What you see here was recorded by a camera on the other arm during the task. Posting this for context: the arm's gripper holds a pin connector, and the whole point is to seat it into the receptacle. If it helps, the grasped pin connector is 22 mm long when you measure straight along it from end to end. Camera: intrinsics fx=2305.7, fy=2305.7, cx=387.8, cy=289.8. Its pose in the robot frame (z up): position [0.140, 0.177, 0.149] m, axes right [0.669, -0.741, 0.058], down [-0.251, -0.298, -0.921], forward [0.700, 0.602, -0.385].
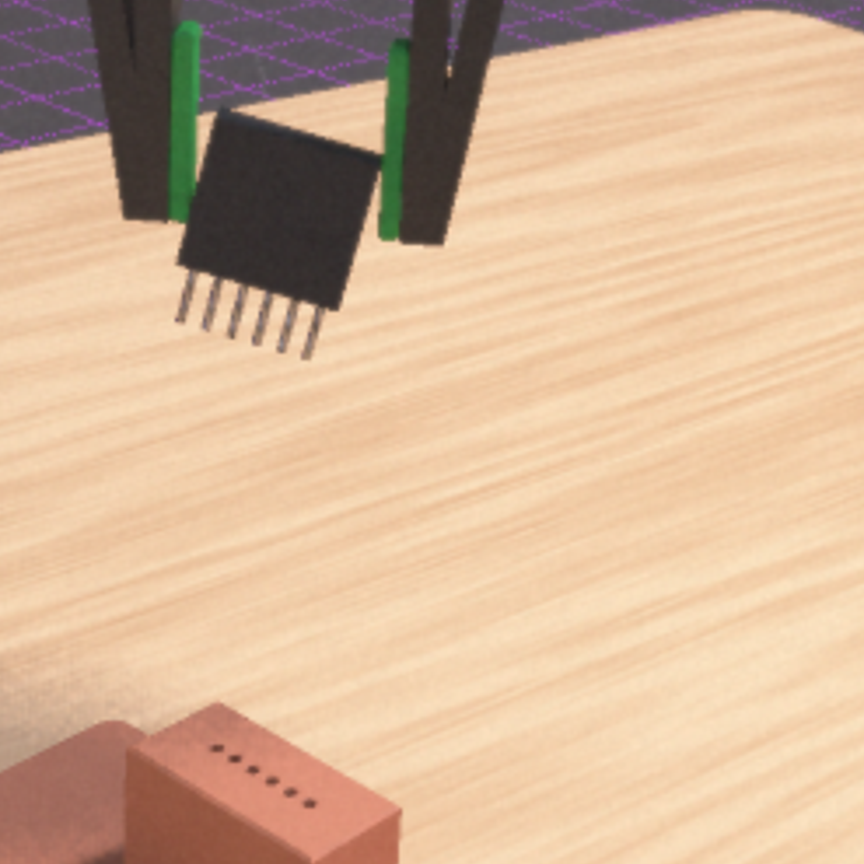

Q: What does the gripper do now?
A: Tilt the pin connector's tail end 12° to the left, pivoting on its leading end. Turn it 37° clockwise, as seen from its tail end. Move the pin connector 0.35 cm to the right and 1.61 cm toward the viewer. Then push it straight in.
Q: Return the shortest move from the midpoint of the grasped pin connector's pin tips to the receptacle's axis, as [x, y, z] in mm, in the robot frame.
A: [-9.1, -13.7, 0.0]
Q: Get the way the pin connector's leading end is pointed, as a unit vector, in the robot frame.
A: [-0.17, 0.14, -0.98]
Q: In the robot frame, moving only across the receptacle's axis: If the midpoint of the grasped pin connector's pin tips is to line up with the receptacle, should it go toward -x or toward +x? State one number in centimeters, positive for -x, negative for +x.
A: 0.91
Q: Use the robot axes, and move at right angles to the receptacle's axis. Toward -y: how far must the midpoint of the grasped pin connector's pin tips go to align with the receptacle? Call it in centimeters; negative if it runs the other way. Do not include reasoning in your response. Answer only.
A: 1.37
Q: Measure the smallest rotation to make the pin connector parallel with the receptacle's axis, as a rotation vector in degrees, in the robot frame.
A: [-8, -10, 0]
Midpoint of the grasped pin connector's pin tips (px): [243, 340]
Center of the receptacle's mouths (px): [261, 774]
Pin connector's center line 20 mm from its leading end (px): [296, 150]
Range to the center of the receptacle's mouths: 22.9 cm
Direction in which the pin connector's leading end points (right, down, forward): [-0.27, 0.90, 0.34]
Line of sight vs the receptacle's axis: 55°
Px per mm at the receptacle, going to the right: 10.3
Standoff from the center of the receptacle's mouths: 3.89 cm
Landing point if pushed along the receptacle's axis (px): [230, 683]
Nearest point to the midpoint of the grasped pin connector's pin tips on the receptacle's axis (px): [277, 414]
